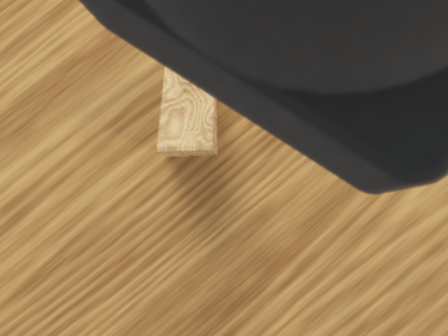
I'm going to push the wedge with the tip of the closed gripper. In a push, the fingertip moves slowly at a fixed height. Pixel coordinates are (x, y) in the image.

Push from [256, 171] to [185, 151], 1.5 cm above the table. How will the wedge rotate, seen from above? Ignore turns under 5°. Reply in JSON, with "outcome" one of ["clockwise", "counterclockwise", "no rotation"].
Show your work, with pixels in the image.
In the image, it goes mostly left.
The center of mass is at [189, 121].
The push's line passes below the center of mass.
Pushing left, below the center of mass, turns it clockwise.
Answer: {"outcome": "clockwise"}
